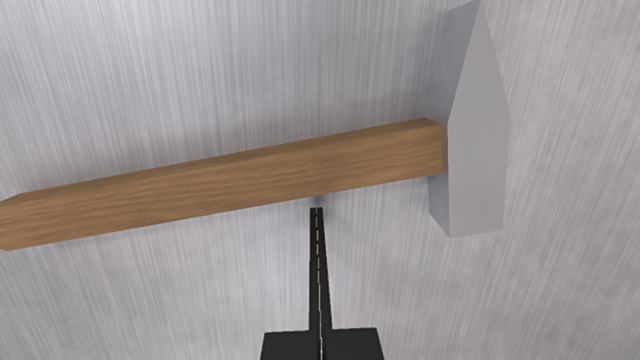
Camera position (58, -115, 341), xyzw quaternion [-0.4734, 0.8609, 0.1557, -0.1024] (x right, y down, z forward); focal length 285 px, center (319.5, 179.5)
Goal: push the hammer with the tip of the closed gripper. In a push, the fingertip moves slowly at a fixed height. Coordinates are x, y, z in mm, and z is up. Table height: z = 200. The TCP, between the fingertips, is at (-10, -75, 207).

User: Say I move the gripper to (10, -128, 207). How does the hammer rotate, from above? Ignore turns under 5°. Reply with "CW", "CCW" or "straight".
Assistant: CW
